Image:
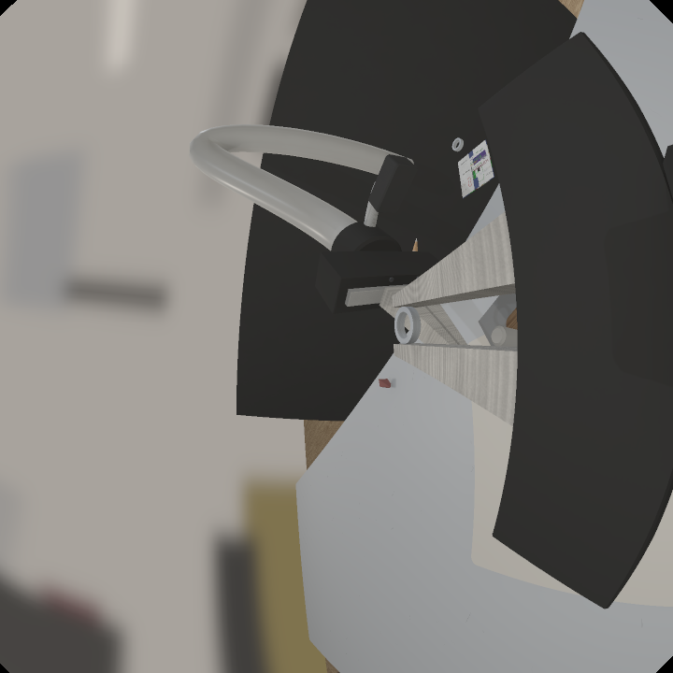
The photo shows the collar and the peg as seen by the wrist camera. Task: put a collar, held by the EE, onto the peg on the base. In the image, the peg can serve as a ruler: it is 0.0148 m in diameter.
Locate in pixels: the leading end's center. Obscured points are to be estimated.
[411, 325]
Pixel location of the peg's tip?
[496, 335]
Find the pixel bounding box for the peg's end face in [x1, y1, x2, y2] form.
[491, 328, 502, 343]
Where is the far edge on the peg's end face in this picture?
[491, 334]
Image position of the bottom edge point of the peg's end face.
[495, 343]
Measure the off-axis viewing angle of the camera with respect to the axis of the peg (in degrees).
42°
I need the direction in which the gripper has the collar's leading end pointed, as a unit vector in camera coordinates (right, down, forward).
[0.96, -0.03, 0.28]
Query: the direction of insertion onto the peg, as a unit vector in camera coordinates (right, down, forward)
[0.95, 0.11, 0.28]
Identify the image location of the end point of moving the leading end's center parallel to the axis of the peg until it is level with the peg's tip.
[493, 339]
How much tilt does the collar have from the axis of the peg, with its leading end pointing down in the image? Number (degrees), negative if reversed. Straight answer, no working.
-8
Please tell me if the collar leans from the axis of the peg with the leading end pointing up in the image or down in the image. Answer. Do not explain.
up
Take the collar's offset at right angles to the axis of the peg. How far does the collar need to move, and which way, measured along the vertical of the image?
3 mm toward the top
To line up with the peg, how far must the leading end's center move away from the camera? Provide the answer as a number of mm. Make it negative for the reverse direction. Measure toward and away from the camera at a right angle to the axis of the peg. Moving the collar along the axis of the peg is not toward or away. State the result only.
-2
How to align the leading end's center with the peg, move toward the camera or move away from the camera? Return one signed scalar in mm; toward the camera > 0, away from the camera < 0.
+2
